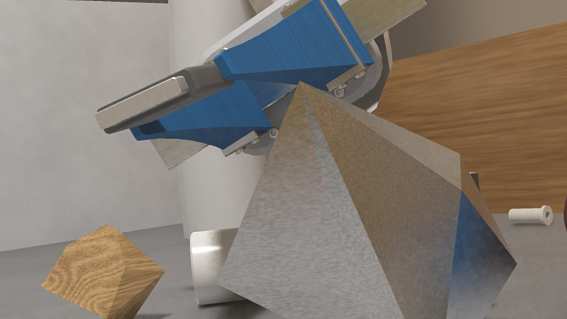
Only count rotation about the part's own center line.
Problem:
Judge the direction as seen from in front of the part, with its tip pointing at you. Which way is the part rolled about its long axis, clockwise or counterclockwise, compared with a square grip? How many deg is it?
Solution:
8.8° clockwise

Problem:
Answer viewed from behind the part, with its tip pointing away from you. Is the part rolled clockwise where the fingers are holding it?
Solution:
no

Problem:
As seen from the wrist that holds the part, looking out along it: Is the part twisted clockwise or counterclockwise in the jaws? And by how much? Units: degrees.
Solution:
8.8° counterclockwise

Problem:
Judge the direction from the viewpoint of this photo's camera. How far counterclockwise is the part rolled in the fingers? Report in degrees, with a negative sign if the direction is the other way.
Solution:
-8.8

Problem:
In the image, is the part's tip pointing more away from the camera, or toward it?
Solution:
toward
